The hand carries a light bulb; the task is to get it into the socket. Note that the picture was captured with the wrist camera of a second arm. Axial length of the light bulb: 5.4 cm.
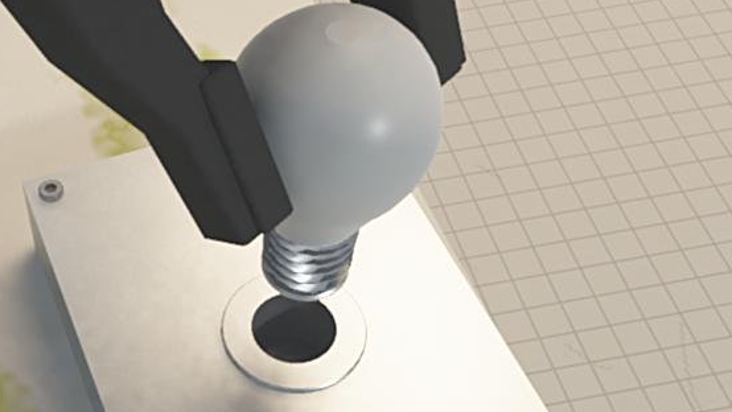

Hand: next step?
It's lined up and straight, so push it straight in.
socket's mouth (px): [294, 327]
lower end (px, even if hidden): [304, 266]
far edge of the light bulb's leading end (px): [310, 234]
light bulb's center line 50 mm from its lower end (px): [338, 56]
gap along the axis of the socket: 20.9 mm
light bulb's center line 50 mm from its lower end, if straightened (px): [340, 56]
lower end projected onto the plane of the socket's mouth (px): [294, 328]
